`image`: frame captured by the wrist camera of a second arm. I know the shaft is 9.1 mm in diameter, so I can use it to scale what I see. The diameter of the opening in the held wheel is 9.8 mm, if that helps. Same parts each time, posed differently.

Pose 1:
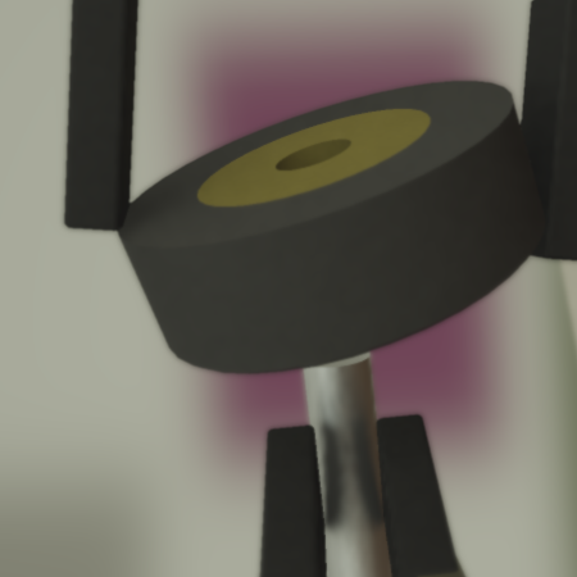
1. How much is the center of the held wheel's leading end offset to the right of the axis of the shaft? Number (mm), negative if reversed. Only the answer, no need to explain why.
3.6
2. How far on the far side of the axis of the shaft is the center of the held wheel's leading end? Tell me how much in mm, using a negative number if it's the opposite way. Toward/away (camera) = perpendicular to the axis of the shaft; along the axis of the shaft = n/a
0.3

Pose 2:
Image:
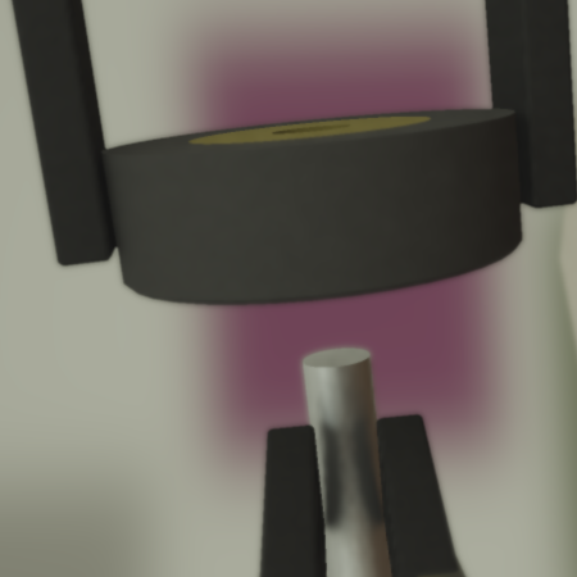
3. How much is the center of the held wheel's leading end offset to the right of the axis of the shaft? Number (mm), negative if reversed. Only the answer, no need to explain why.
0.0
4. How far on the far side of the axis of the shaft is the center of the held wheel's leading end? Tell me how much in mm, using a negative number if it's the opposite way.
0.0
